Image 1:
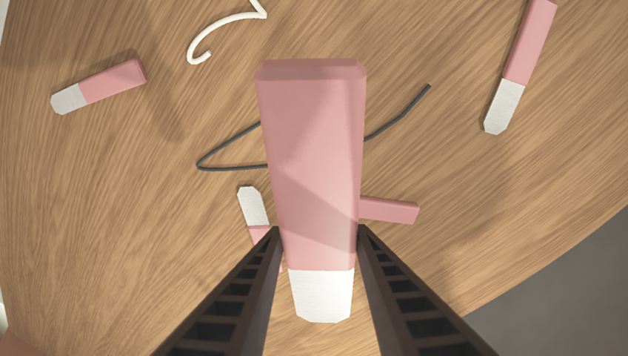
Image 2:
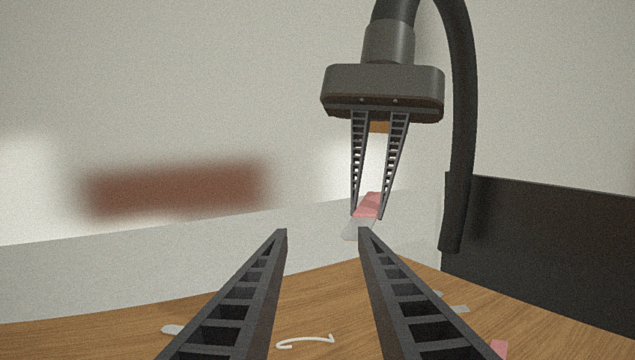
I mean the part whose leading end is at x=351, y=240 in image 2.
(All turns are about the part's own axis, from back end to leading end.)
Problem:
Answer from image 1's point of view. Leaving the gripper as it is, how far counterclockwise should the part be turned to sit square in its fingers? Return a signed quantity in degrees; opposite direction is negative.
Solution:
+4
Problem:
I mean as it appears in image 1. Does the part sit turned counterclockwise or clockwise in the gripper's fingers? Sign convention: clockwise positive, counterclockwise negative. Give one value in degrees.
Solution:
+4
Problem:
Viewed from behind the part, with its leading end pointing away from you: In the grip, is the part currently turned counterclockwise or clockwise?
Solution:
clockwise
